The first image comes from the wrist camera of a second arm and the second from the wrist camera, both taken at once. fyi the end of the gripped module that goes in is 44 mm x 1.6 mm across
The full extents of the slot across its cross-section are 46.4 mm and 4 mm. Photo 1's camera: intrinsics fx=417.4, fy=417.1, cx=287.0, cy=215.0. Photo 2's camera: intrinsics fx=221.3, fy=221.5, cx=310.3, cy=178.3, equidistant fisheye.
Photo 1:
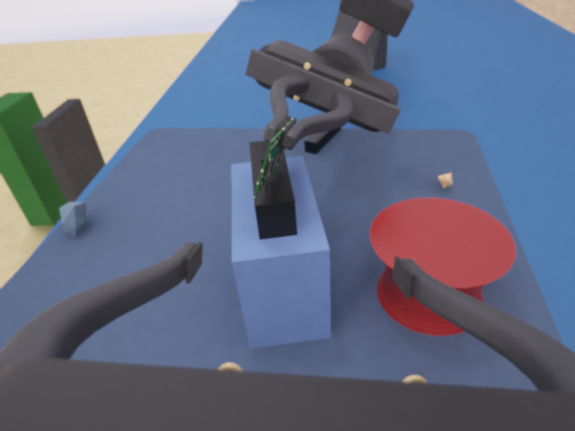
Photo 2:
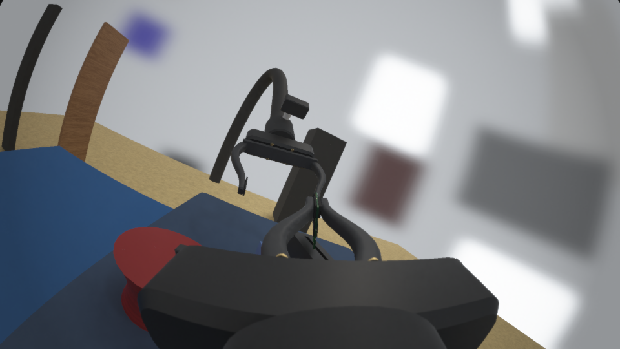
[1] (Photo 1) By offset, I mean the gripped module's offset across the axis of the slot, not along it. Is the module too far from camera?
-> No

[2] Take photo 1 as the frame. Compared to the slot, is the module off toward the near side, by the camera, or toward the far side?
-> Toward the near side, 12 mm.

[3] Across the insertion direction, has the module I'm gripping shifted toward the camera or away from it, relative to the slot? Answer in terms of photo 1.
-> It has shifted toward the camera.

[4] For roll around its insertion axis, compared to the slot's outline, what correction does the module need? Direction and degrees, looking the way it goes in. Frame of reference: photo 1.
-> Counterclockwise 24°

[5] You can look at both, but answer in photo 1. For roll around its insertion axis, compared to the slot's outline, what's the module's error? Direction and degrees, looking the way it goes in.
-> Clockwise 24°

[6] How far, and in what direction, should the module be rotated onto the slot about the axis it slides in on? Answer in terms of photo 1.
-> 24 degrees counterclockwise

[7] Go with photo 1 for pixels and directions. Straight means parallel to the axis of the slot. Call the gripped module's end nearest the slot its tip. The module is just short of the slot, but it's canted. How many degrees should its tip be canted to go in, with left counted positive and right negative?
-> -21°

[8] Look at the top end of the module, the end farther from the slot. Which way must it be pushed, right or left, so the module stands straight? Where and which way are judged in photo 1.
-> Left

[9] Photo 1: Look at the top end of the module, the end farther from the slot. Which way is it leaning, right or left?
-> Right
